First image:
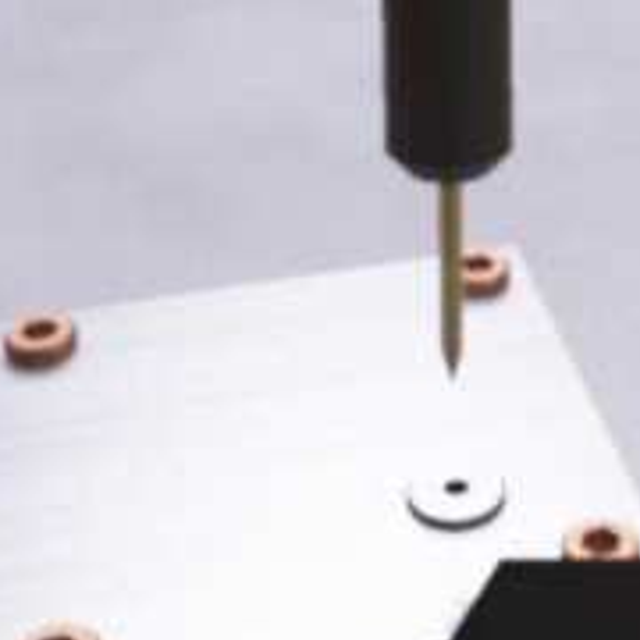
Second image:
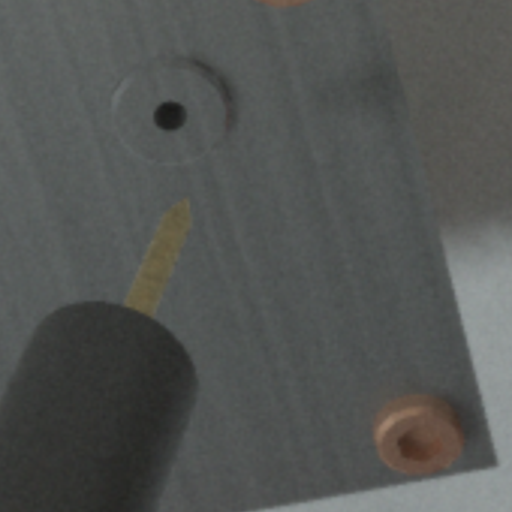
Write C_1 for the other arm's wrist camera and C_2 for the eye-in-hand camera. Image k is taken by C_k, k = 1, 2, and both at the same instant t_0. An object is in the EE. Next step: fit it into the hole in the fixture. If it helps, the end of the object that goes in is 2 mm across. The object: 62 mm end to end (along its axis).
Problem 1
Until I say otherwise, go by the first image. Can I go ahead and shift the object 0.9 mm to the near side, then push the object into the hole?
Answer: Not yet. That move goes the wrong way. Swing the object's tail end 14° to the near side, pivoting on its tip. Shift the object 0.9 mm to the far side. Then slide it straight in.
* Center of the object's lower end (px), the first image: (452, 383)
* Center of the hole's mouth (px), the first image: (456, 487)
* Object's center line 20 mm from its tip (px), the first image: (449, 154)
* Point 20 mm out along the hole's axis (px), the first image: (452, 295)
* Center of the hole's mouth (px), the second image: (170, 116)
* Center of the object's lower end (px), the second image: (186, 199)
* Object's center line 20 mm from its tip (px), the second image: (112, 371)
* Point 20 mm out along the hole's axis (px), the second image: (175, 264)
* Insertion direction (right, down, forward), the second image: [0.13, -0.48, 0.87]
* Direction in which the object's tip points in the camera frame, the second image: [0.36, -0.47, 0.80]
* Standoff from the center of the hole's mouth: 11.8 mm
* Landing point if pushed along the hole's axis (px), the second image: (182, 116)
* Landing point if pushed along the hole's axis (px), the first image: (455, 494)
